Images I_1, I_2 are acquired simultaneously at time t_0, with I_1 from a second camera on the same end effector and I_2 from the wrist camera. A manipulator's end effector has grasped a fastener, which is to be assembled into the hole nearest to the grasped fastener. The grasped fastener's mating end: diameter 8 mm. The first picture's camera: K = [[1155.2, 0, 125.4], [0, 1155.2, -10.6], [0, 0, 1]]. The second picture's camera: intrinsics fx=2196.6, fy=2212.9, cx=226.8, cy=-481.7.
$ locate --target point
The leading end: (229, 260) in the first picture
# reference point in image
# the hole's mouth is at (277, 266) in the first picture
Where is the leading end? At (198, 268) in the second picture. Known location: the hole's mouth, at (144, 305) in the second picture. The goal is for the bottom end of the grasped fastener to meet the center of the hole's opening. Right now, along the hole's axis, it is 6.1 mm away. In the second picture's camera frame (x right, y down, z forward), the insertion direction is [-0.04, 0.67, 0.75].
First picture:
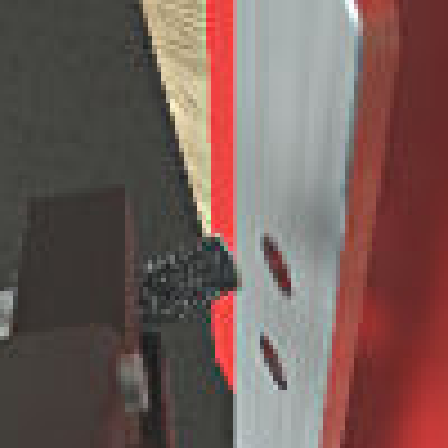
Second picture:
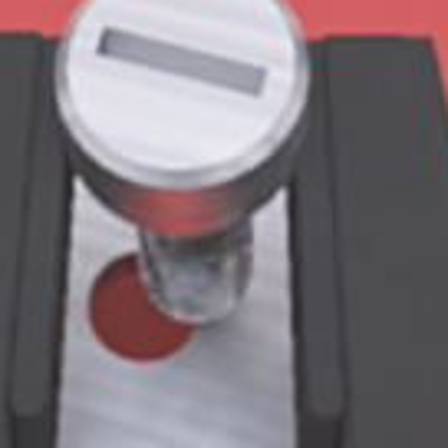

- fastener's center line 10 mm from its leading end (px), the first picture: (156, 293)
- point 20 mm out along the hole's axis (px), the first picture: (131, 324)
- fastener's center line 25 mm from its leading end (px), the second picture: (184, 100)
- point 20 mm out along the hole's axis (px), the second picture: (147, 181)
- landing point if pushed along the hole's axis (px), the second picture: (196, 303)
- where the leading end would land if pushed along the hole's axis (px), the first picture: (273, 243)
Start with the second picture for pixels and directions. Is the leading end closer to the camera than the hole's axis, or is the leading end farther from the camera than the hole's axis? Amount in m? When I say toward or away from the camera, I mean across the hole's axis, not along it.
0.000 m
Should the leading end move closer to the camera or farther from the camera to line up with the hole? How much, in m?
0.000 m
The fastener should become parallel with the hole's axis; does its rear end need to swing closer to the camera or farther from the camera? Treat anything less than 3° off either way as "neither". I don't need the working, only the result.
neither
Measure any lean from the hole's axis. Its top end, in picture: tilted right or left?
left
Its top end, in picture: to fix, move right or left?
right
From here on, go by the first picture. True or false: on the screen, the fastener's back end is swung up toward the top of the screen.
False
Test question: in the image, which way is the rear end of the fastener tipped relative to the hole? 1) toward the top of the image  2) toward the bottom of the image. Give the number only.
2
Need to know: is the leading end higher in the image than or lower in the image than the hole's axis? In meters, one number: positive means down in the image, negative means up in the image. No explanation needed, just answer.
-0.003
